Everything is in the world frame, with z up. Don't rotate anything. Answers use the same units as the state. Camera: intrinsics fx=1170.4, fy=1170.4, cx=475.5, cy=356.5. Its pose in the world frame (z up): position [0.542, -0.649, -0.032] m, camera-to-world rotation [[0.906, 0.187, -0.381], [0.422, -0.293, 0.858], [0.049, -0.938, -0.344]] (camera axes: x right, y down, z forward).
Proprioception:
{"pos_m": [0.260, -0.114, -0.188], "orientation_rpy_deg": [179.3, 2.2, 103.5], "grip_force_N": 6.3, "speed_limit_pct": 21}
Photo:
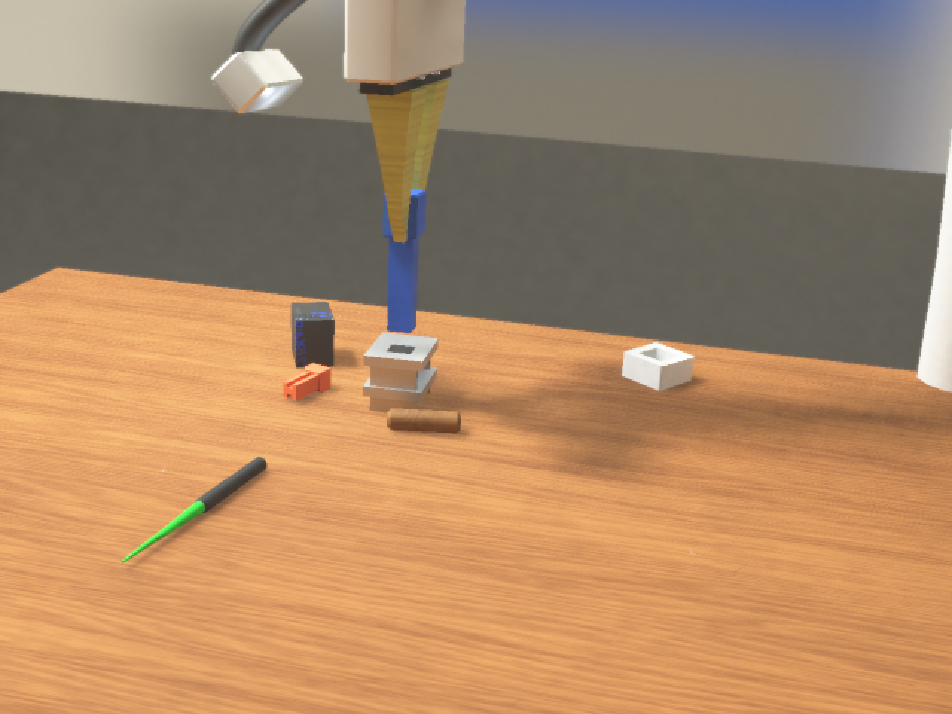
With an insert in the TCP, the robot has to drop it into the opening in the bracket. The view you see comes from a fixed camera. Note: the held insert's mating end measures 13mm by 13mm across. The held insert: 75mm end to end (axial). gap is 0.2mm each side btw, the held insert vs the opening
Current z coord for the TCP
-0.188
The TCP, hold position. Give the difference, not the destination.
[0.000, 0.000, 0.000]
